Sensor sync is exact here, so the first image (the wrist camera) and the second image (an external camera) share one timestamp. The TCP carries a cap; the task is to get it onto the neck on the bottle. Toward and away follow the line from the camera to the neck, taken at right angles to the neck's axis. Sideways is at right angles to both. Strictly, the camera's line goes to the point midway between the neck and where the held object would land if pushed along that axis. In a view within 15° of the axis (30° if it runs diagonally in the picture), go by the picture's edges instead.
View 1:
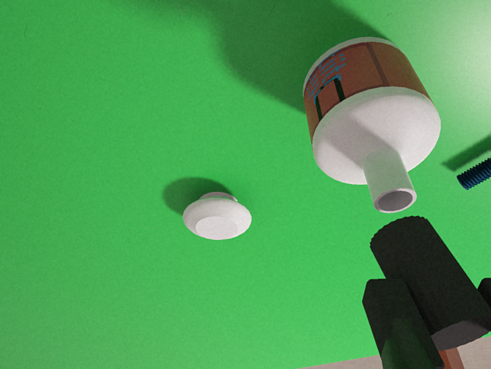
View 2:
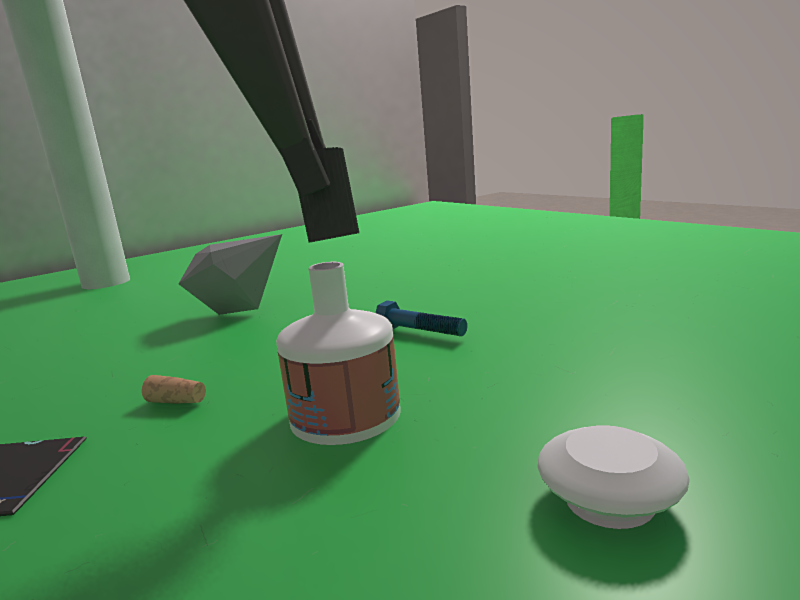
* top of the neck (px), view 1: (394, 201)
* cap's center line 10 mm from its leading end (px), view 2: (328, 211)
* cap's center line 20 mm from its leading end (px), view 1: (433, 292)
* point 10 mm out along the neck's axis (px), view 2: (322, 240)
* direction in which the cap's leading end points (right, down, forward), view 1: [-0.17, -0.68, 0.71]
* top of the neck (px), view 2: (325, 265)
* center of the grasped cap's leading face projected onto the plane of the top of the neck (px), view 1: (390, 209)
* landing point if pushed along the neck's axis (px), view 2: (337, 264)
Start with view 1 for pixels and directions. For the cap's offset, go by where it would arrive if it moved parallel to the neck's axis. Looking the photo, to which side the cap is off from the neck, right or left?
Left
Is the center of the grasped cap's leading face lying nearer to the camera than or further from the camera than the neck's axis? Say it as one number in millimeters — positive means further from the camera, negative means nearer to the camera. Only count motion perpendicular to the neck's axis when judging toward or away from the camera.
4.1
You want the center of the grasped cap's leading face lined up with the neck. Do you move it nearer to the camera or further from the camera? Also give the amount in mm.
4.1 mm nearer
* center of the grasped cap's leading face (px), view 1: (399, 236)
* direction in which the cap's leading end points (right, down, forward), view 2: [0.19, 0.97, 0.13]
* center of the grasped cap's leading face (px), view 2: (334, 238)
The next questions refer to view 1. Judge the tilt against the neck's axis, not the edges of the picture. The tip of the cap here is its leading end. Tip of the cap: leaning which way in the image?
Left
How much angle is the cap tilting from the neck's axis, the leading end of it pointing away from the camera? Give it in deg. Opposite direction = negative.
1
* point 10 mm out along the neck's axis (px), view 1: (403, 227)
